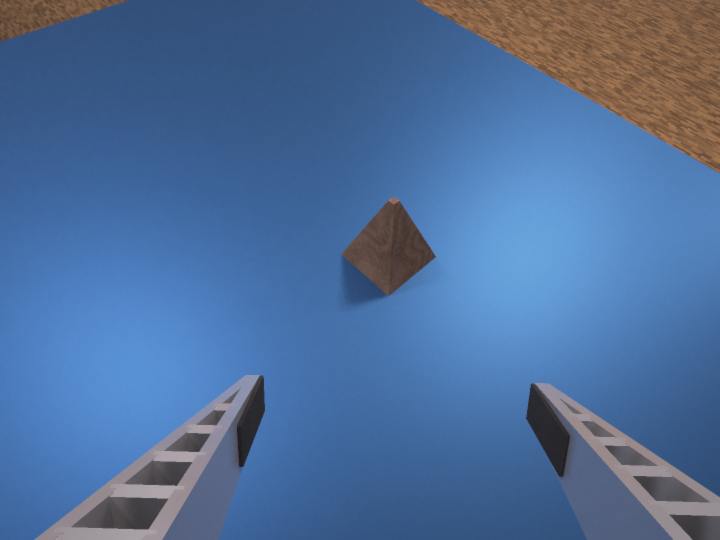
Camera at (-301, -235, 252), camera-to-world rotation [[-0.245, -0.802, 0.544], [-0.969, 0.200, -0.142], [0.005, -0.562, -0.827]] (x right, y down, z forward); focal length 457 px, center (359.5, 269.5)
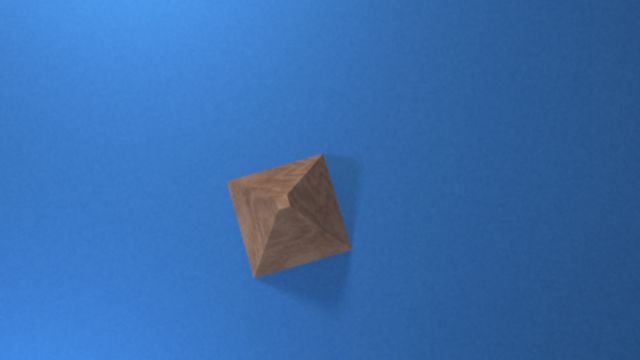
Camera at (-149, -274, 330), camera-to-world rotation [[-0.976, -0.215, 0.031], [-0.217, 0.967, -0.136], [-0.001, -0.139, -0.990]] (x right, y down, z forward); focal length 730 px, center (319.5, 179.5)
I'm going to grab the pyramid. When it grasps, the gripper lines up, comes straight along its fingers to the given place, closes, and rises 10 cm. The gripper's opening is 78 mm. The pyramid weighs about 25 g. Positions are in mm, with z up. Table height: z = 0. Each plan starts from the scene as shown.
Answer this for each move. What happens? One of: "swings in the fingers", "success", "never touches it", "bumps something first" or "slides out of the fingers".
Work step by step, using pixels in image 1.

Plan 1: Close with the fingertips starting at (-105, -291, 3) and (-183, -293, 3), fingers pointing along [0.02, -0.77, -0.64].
Open fingertips: (368, 229) and (403, 326)
Their height above the table: 3 mm
Way in: a finger hits the table at (394, 332).
Answer: bumps something first

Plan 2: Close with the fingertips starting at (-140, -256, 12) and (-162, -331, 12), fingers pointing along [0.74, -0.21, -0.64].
Open fingertips: (328, 272) and (452, 276)
Their height above the table: 12 mm
Way in: clear.
The fingers overlap it by 3 mm from their tips.
They meet a corner or a slope.
That's too steep for friction to hold.
Answer: slides out of the fingers

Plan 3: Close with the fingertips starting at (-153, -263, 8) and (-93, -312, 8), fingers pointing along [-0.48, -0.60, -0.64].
Open fingertips: (344, 290) and (391, 206)
Their height above the table: 8 mm
Way in: clear.
The fingers overlap it by 13 mm from their tips.
They meet a corner or a slope.
That's too steep for friction to hold.
Answer: slides out of the fingers

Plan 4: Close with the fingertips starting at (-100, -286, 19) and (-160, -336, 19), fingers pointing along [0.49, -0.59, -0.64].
Open fingertips: (358, 209) and (460, 265)
Their height above the table: 19 mm
Way in: clear.
The fingers overlap it by 26 mm from their tips.
Width at the pads: 34 mm
Once gripped, the pads press on it about 25° from head-on.
Weight: about 25 g
Center of mass: (389, 241)
The pads can hold that.
Answer: success

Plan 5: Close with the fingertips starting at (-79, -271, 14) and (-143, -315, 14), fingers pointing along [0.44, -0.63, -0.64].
Open fingertips: (330, 196) and (419, 255)
Their height above the table: 14 mm
Way in: clear.
The fingers overlap it by 25 mm from their tips.
Width at the pads: 37 mm
Once gripped, the pads press on it about 20° from head-on.
Weight: about 25 g
Center of mass: (389, 241)
The pads can hold that.
Answer: success
